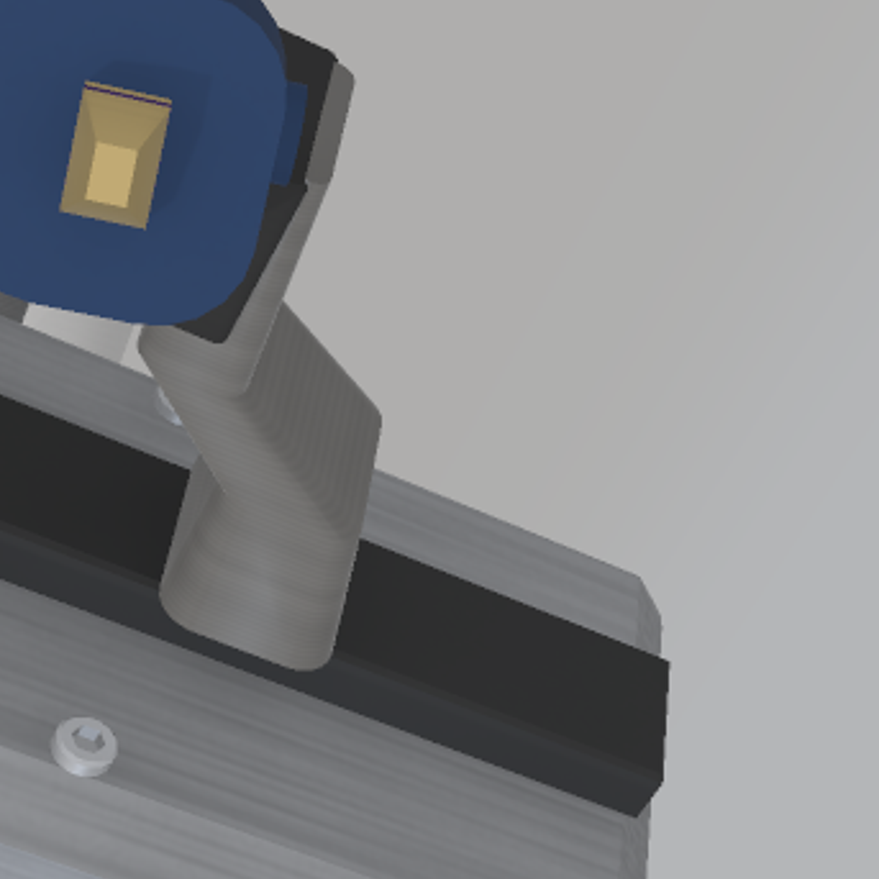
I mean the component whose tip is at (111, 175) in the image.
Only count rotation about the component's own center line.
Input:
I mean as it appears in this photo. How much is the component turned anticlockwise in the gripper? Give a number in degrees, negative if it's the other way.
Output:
12
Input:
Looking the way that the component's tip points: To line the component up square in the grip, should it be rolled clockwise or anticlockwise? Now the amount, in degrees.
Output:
12 degrees anticlockwise
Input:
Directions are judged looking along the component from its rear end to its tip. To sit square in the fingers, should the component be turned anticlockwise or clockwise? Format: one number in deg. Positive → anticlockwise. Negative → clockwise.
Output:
12
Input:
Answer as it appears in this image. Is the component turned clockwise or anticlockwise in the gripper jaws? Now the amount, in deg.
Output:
12 degrees anticlockwise
